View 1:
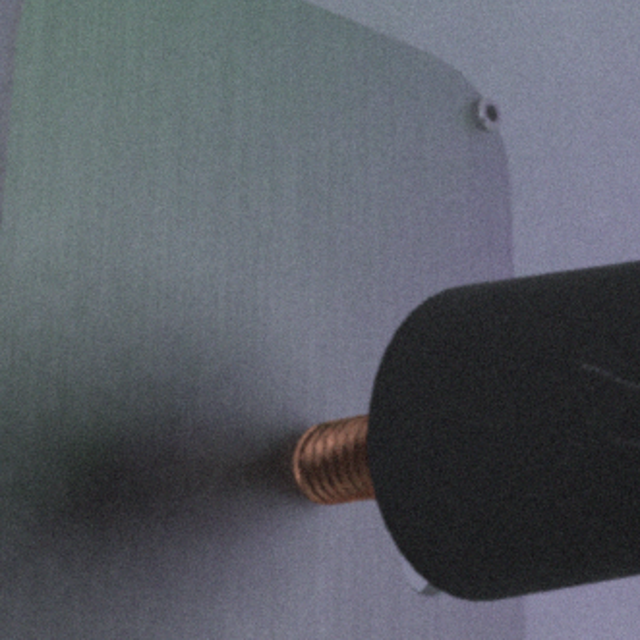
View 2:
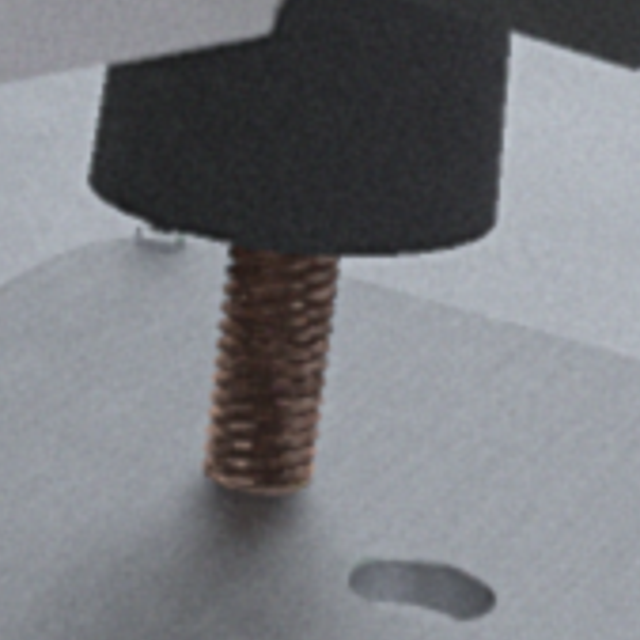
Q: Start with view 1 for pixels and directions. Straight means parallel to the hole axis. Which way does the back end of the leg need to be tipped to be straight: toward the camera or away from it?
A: The back end needs to be tipped away from the camera.

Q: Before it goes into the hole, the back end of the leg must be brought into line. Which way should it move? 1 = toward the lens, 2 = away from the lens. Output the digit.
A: 2

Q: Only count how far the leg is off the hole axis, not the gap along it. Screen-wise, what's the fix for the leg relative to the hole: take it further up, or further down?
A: Take it further down on the screen.

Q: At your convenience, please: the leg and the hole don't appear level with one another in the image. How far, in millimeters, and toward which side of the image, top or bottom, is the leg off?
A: Toward the top, 9.3 mm

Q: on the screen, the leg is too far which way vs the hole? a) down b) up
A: b

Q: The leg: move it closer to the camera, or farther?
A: Farther

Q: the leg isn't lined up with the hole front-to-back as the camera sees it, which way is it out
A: forward, toward the camera

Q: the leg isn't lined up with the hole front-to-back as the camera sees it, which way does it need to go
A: back, away from the camera
